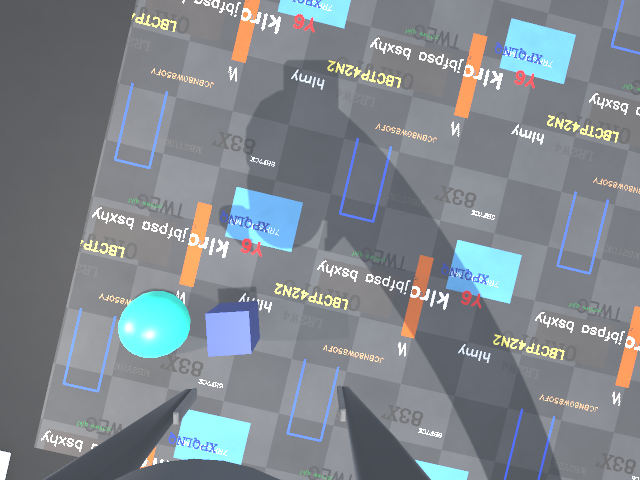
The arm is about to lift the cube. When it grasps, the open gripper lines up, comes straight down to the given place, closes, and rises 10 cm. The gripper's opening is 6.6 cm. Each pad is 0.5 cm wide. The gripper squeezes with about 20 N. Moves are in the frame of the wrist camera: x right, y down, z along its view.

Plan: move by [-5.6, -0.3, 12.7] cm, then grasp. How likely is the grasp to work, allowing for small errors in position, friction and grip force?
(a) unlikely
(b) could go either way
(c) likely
c
